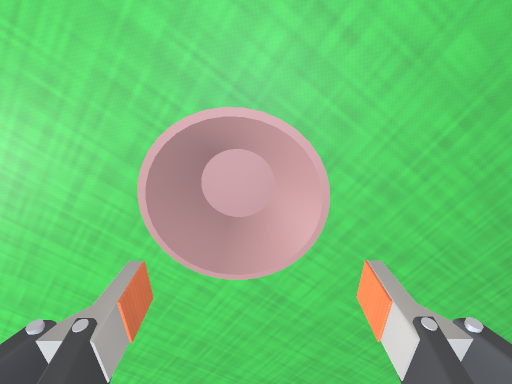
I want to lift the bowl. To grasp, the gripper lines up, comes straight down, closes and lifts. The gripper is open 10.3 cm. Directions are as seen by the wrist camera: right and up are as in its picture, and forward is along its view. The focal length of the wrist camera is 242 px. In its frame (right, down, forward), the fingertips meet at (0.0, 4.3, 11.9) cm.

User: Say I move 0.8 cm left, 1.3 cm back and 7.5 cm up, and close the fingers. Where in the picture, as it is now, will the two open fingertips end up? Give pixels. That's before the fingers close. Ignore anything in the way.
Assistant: (117, 119) and (353, 119)

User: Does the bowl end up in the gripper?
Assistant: No

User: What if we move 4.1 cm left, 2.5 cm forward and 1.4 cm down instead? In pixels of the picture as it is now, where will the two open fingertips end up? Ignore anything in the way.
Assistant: (99, 288) and (273, 287)

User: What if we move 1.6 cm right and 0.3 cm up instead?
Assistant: (182, 274) and (392, 274)

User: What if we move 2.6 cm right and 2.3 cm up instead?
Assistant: (203, 233) and (413, 233)

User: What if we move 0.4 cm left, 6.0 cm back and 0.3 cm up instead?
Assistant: (23, 359) and (449, 357)
